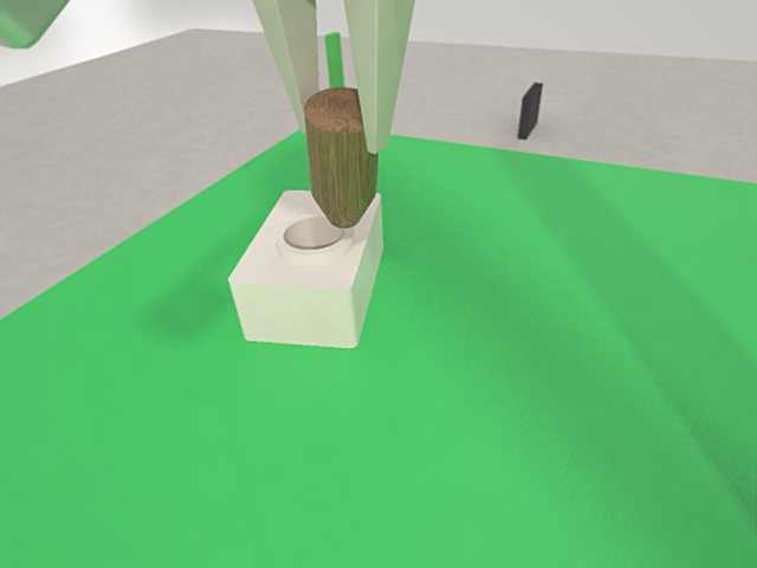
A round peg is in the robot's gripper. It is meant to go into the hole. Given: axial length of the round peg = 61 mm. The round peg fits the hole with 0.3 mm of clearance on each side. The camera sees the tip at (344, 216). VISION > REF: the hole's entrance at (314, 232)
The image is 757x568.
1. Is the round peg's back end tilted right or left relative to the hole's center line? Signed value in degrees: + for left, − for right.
-2.8

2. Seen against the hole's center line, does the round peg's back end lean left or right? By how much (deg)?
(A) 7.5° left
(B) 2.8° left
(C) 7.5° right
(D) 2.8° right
D

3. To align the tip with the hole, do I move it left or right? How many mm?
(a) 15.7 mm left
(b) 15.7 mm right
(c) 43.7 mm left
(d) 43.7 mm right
a

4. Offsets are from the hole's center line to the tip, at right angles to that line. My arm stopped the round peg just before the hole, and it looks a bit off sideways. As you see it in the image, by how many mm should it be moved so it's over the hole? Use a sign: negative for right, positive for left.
+15.7 mm

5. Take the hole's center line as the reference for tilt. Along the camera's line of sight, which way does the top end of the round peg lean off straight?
Toward the camera

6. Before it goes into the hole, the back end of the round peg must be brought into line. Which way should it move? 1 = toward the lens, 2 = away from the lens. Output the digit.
2
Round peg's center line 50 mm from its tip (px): (343, 132)
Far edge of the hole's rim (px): (313, 217)
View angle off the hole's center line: 59.1°
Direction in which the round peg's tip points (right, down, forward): [-0.04, 0.59, 0.80]
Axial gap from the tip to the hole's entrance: 7.6 mm
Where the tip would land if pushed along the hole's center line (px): (345, 229)
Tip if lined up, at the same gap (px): (312, 219)
